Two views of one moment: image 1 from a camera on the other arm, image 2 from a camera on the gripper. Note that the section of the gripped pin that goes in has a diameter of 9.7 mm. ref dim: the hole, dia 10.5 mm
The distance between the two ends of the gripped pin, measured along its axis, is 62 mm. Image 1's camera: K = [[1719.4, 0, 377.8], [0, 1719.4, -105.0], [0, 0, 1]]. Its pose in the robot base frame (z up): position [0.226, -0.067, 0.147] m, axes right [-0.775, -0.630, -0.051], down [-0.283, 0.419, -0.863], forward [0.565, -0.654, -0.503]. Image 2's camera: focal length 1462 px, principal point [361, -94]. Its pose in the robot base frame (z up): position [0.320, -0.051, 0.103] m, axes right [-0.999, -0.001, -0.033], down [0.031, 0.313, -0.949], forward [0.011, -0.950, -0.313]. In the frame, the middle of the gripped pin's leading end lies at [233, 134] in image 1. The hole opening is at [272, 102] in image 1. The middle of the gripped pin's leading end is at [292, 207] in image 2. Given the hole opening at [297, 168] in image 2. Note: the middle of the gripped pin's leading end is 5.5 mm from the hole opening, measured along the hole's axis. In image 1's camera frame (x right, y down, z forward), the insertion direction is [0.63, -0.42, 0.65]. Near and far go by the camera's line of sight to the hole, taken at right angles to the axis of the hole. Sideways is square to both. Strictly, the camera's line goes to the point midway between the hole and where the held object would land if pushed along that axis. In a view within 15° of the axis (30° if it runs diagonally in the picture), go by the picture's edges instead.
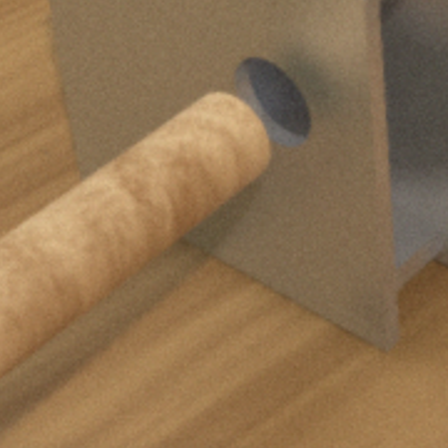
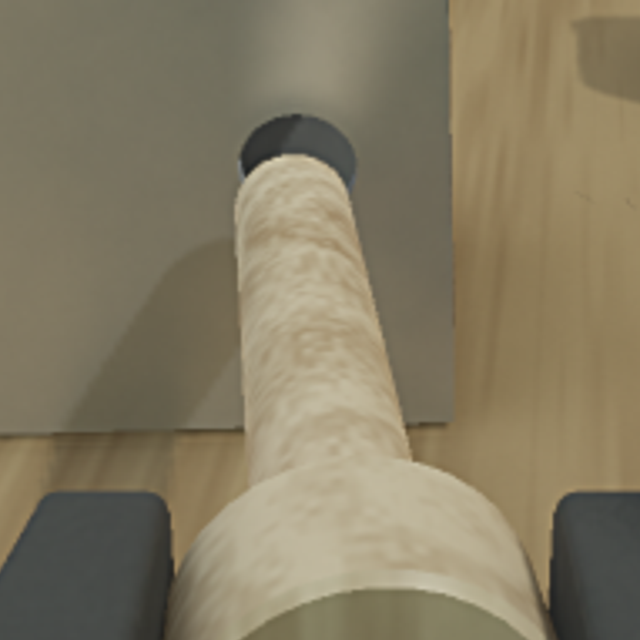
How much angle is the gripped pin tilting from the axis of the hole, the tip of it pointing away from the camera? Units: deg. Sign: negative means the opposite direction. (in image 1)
9
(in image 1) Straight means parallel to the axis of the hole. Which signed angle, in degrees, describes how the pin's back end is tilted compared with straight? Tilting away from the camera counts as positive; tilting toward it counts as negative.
-9°
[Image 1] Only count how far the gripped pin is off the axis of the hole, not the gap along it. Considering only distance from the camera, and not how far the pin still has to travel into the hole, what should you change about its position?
Move it closer to the camera
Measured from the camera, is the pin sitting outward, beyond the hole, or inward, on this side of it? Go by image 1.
Outward
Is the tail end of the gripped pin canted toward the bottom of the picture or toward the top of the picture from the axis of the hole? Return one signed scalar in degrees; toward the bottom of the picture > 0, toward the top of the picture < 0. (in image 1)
0
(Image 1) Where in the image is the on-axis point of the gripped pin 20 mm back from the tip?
[101, 232]
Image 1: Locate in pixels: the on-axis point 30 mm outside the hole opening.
[51, 266]
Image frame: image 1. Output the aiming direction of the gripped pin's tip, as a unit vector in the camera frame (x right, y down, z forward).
[0.54, -0.34, 0.77]
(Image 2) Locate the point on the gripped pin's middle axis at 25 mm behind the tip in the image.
[313, 353]
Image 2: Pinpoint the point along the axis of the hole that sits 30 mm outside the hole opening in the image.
[279, 379]
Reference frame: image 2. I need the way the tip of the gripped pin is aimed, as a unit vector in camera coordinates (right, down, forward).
[-0.10, -0.20, 0.98]
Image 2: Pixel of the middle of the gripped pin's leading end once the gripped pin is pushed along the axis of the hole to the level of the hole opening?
[294, 175]
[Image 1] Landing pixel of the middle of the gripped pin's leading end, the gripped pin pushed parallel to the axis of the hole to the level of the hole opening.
[270, 106]
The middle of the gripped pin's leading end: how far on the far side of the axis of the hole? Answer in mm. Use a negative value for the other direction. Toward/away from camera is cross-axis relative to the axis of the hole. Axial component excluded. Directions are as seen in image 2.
0.7
